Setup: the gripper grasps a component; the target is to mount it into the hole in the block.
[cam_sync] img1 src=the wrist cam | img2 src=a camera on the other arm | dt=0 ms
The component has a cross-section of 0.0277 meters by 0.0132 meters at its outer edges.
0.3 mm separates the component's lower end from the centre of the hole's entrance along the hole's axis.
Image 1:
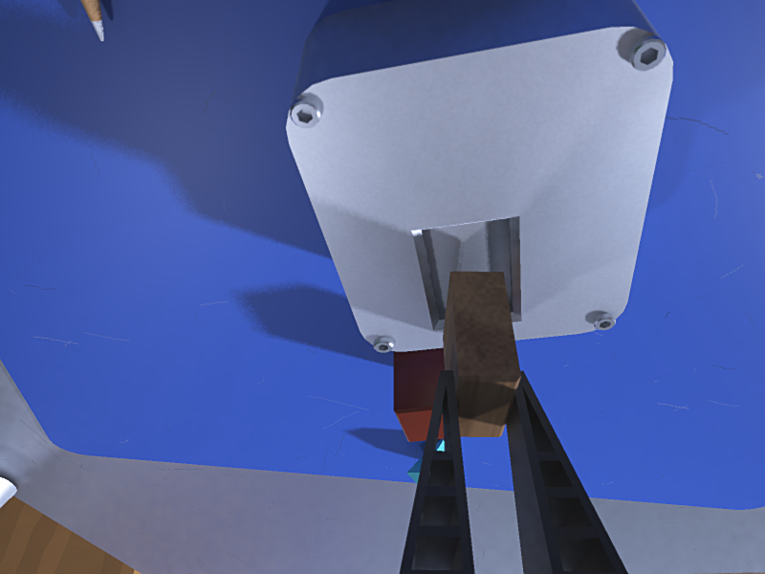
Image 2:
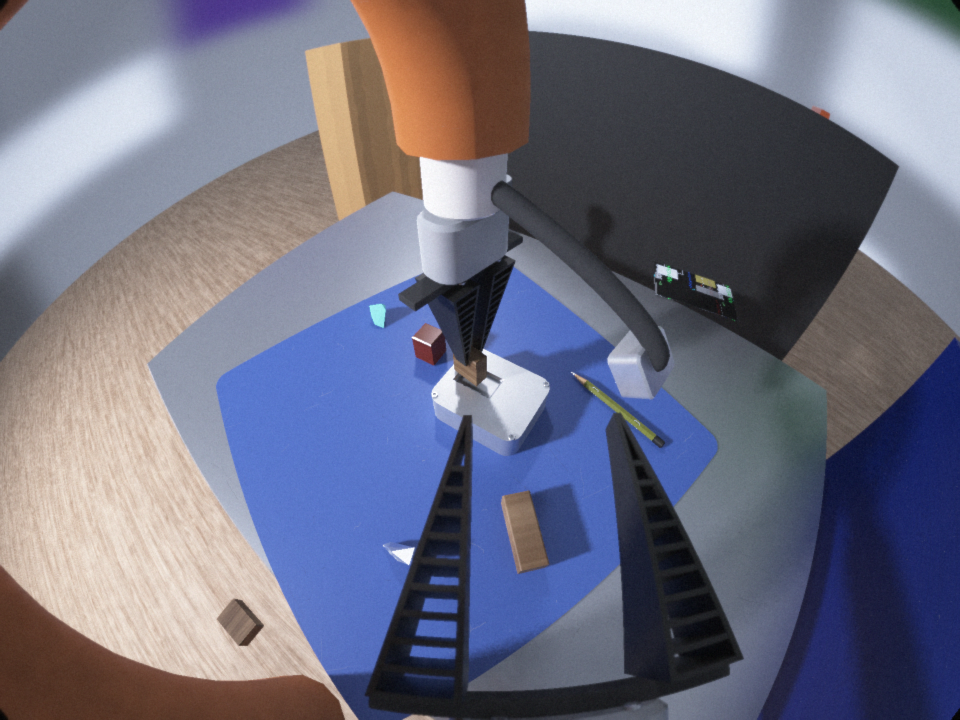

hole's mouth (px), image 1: (471, 279)
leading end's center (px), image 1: (470, 304)
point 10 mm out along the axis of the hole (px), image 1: (475, 310)
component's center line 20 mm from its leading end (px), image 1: (477, 367)
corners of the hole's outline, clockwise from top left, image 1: (421, 235), (510, 223), (514, 317), (439, 325)
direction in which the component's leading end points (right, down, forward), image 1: [0.02, -0.75, 0.66]
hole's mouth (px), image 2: (478, 379)
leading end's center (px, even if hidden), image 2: (470, 374)
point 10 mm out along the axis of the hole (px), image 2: (478, 372)
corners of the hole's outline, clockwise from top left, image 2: (468, 363), (501, 380), (489, 396), (455, 378)
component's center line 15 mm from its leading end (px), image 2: (469, 363)
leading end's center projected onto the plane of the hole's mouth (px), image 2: (470, 374)
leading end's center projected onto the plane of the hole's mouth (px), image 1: (470, 303)
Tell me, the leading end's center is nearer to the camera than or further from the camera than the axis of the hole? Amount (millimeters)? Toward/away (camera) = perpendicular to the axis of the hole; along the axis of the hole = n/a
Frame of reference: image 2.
6.0 mm further
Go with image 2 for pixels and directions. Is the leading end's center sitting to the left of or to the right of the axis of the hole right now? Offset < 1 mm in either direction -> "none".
left
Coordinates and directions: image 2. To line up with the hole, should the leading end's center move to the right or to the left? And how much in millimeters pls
7.2 mm right
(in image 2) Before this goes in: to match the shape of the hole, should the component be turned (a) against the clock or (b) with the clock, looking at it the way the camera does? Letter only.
a
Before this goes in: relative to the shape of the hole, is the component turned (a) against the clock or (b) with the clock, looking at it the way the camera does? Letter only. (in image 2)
b
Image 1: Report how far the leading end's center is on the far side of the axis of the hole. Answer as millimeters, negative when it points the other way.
+9.3
